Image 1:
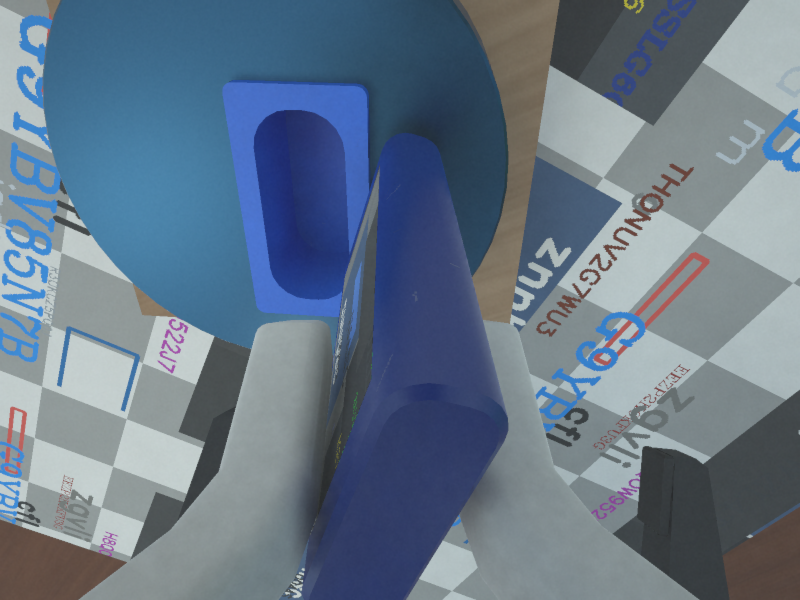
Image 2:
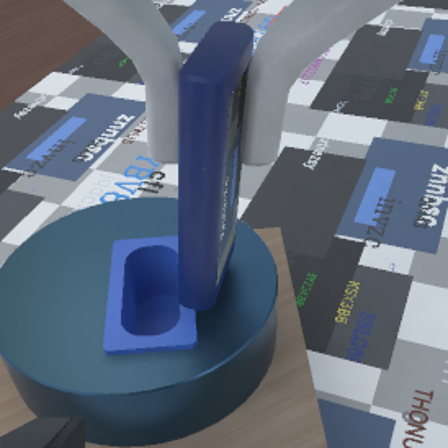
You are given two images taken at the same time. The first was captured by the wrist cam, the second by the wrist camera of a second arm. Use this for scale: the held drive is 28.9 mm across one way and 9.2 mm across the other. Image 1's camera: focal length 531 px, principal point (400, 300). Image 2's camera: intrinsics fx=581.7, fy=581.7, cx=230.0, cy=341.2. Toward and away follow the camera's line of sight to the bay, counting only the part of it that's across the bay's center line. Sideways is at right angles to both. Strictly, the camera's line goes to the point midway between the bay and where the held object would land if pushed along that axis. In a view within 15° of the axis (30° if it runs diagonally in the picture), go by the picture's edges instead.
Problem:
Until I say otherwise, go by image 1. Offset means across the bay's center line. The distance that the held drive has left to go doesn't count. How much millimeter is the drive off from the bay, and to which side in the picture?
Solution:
13.2 mm to the right
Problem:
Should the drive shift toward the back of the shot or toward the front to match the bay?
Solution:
Toward the back
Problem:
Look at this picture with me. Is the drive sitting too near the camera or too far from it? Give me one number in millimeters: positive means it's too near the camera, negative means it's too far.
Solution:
+6.7 mm
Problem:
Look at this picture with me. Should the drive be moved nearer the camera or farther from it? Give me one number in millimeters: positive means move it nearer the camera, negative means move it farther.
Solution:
-6.7 mm
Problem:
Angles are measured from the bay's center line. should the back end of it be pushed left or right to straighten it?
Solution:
left
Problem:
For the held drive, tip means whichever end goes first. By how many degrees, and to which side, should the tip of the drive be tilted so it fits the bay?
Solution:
5.7° to the right
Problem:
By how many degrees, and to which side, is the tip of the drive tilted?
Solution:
5.7° to the left
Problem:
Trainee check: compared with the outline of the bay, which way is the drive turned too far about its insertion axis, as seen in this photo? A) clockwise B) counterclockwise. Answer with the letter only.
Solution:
A
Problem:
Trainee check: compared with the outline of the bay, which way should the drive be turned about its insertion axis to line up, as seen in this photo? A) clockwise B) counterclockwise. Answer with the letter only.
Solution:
B
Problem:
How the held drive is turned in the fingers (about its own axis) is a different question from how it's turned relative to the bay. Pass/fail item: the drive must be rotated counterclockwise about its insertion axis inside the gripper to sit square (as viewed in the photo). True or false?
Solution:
True
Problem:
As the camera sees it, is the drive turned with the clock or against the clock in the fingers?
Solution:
with
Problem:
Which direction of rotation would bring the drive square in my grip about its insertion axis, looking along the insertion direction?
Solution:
Counterclockwise
